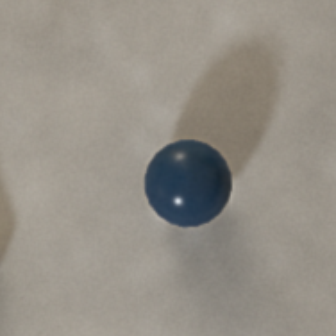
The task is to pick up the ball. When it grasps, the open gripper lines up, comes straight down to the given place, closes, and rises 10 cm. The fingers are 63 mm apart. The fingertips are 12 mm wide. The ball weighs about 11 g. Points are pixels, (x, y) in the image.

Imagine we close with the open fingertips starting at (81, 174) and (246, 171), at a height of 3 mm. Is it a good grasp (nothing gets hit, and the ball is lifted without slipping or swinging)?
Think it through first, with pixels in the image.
Way in: clear.
The fingers overlap it by 29 mm from their tips.
Width at the pads: 31 mm
Once gripped, the pads press on it head-on.
Weight: about 11 g
Center of mass: (188, 183), 7 mm horizontally from the middle of where it's gripped
The pads can hold that.
Answer: Yes.
